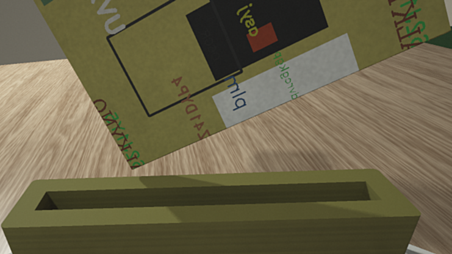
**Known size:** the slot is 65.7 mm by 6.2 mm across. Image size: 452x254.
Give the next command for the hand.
Tilt the grasped tile's back end 26° right and 7° to the near side, pivoting on its leading end. Turn it 4° counterclockwise, as seen from its back end. Move the grasped tile 12 mm left and 11 mm to the near side. Then push it straight in.
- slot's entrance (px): (204, 195)
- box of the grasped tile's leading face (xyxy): [132, 31, 451, 170]
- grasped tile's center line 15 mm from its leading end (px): (239, 36)
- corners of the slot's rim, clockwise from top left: (46, 191), (365, 181), (382, 200), (34, 210)
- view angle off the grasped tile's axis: 75°
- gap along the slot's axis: 14 mm
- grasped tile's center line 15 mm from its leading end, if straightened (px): (277, 27)
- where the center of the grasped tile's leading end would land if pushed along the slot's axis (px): (263, 168)
